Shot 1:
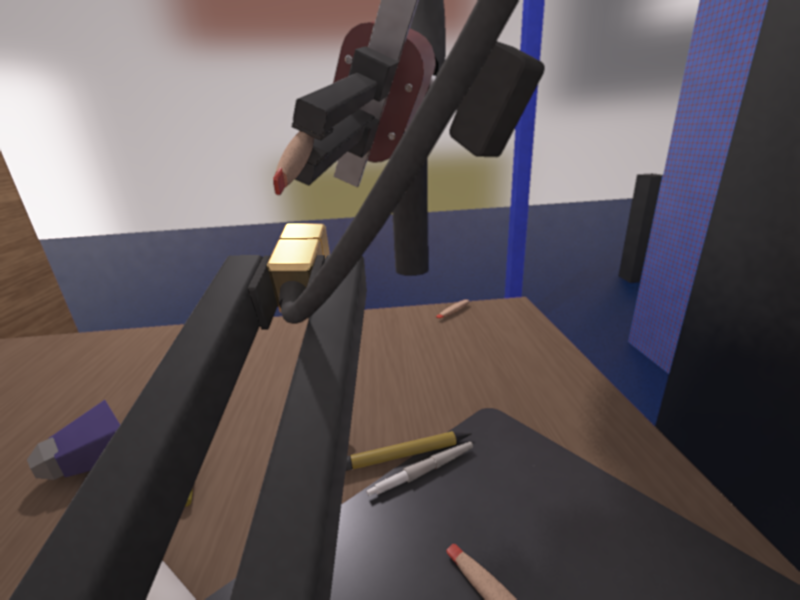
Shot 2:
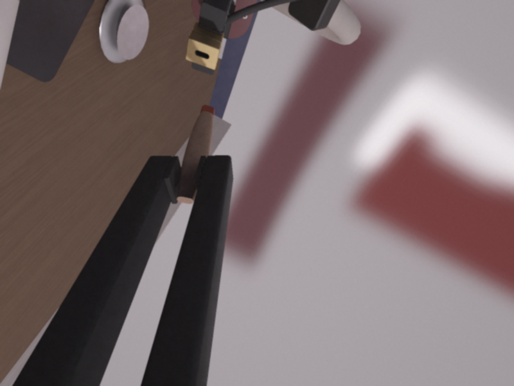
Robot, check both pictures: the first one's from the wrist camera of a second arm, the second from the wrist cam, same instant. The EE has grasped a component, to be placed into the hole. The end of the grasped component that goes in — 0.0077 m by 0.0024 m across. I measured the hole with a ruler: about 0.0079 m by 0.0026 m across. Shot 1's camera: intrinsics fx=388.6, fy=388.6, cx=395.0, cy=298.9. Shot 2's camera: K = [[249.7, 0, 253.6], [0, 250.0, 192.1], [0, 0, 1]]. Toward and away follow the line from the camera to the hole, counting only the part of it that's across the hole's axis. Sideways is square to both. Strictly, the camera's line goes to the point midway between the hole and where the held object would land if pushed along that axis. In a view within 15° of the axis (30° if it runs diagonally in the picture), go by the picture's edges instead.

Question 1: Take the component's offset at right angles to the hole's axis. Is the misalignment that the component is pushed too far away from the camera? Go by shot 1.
No
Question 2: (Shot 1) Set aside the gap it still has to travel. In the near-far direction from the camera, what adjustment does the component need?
Move it farther from the camera.
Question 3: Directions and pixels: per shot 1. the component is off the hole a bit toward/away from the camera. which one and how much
toward, 1.0 mm
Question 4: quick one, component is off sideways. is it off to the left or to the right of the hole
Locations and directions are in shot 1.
to the left
